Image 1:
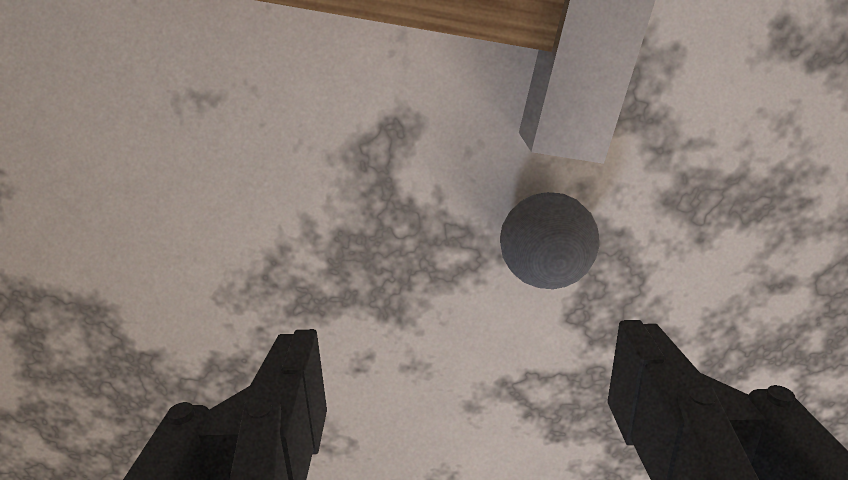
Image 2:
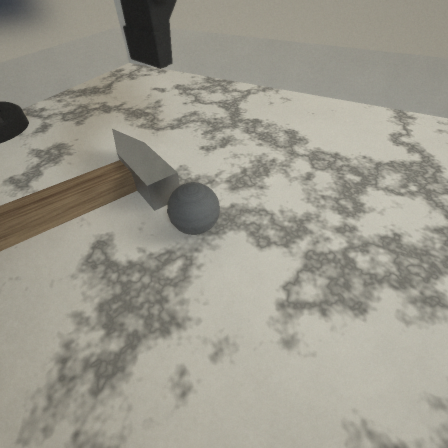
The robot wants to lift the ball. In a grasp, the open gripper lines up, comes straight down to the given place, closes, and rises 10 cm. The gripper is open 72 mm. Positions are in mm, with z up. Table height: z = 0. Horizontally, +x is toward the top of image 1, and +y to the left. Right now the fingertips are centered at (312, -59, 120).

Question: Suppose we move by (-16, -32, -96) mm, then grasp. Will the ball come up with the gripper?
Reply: Yes

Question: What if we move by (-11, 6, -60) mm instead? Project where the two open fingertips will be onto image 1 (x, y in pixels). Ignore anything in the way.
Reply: (334, 286) and (538, 280)

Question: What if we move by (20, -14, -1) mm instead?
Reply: (375, 298) and (681, 289)

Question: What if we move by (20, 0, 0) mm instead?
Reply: (315, 303) and (624, 294)
